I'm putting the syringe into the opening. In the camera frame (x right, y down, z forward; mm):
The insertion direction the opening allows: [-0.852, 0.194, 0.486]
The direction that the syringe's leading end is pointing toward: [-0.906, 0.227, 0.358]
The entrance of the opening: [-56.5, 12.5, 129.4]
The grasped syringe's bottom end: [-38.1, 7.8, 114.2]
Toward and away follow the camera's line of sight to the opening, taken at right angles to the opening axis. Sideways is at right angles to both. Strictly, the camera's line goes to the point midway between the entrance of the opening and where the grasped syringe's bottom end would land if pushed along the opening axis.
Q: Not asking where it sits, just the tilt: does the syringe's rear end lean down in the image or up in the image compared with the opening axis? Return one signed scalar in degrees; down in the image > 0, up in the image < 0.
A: -1

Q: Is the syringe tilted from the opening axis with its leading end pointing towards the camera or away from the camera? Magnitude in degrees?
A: Towards, 8°

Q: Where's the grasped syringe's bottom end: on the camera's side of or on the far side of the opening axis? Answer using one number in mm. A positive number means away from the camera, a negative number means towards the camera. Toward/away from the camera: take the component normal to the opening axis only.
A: -4.0
